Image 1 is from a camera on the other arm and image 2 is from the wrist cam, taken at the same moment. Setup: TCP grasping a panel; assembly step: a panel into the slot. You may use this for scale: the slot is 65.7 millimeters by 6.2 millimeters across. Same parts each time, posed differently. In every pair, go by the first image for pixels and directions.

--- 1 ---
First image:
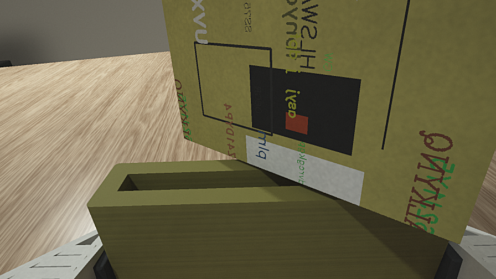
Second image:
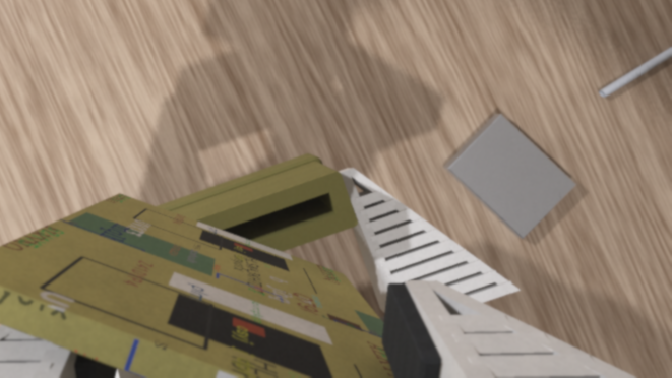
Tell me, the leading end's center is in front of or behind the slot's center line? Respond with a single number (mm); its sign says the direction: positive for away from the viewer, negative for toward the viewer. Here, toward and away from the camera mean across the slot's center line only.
+0.5

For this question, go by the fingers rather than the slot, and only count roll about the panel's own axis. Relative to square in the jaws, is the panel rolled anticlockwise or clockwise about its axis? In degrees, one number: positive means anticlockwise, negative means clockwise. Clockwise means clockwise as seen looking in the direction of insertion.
-20.7

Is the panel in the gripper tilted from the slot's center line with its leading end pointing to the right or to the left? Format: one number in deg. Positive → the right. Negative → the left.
+0.4

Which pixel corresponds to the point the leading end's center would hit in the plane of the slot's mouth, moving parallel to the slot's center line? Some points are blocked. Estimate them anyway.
(285, 176)

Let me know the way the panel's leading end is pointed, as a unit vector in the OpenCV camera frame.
[0.05, 0.89, 0.45]

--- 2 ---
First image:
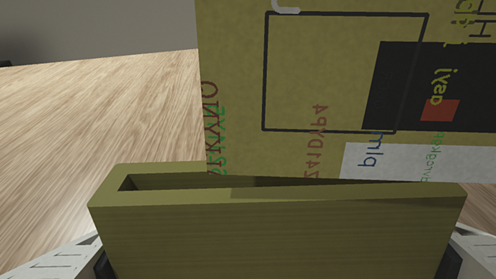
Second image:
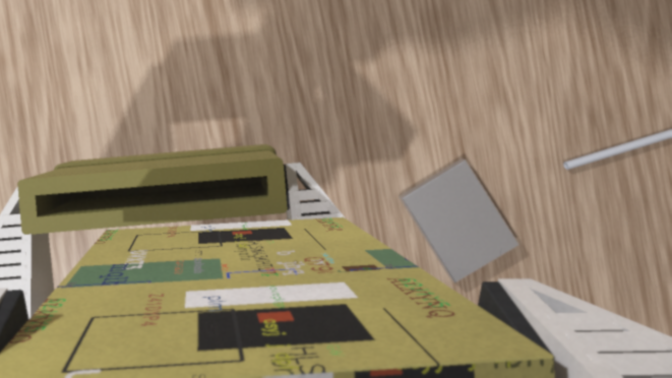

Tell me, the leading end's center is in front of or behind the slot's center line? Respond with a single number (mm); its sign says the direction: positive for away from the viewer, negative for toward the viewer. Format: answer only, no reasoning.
-4.1

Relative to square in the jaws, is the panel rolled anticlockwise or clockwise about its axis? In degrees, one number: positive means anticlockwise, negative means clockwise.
+1.4

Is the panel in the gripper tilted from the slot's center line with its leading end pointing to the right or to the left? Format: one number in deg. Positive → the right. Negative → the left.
-2.8

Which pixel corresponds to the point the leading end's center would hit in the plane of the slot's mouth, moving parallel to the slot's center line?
(382, 205)

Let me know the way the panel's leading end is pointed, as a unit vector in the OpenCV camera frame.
[-0.01, 0.87, 0.49]

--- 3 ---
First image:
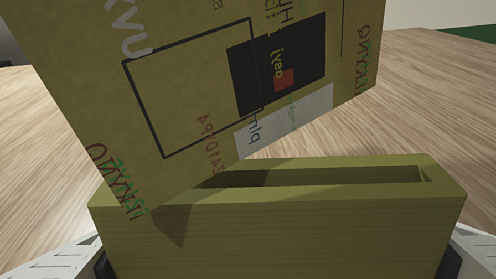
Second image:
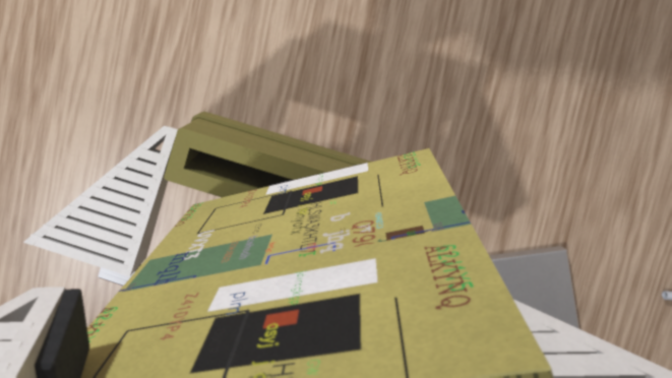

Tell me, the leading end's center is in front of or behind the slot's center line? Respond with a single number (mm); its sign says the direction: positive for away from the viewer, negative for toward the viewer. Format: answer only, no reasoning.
+4.0

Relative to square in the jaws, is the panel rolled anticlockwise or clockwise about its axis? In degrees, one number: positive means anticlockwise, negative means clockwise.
+16.6

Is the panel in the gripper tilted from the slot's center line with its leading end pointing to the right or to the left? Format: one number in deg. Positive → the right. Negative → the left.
+5.6

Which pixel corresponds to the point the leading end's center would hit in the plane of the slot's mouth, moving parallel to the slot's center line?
(270, 167)

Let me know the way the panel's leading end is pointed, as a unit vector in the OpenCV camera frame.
[0.15, 0.78, 0.60]

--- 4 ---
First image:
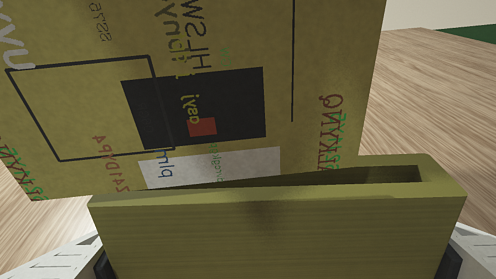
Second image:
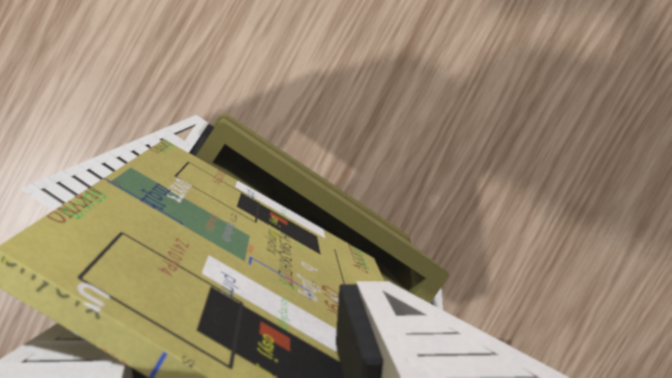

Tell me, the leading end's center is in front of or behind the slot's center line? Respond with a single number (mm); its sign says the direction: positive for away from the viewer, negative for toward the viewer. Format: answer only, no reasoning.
-2.7

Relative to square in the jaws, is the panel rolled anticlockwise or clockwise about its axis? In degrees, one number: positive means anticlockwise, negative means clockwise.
-30.3

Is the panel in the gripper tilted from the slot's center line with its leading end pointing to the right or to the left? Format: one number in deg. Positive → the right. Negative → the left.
+2.3

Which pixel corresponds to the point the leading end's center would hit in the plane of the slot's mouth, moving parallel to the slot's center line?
(198, 192)

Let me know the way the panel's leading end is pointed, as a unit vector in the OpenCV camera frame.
[0.07, 0.81, 0.58]

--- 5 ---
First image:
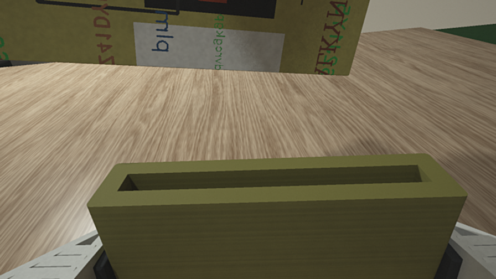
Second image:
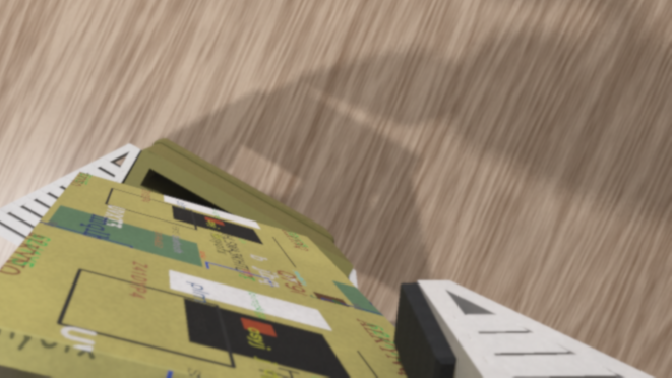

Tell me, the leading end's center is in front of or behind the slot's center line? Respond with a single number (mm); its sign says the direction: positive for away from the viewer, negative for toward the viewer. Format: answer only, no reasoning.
+3.6

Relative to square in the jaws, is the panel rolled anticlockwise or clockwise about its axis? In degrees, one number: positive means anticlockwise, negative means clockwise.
-19.0

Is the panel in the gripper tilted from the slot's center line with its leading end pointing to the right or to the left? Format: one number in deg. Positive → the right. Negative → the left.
-8.6

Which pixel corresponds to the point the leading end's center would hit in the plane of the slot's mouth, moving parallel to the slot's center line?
(205, 173)

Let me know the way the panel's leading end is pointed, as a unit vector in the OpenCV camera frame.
[-0.11, 0.87, 0.49]
